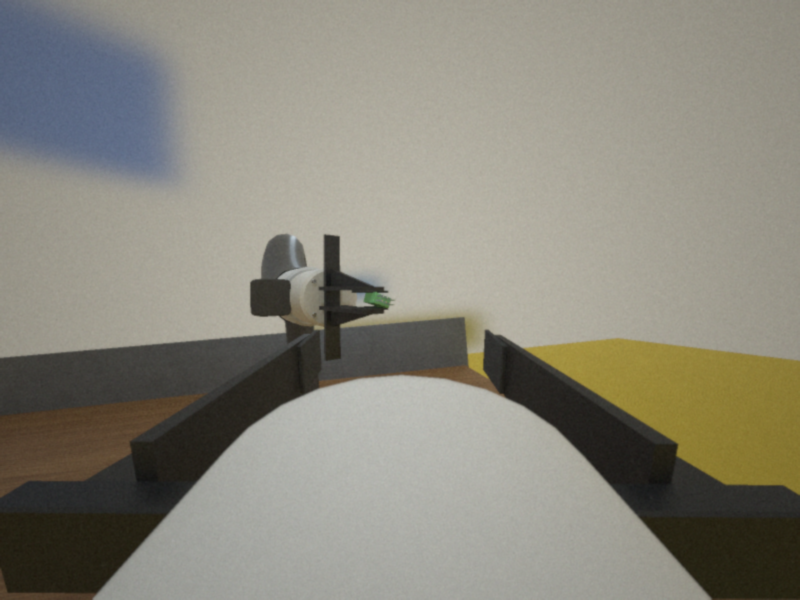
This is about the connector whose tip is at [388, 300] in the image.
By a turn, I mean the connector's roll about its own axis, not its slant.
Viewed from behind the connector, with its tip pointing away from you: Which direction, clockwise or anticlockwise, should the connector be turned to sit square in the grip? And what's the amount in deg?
Clockwise, 18.0°
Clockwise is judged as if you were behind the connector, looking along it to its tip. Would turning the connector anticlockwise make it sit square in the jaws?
No
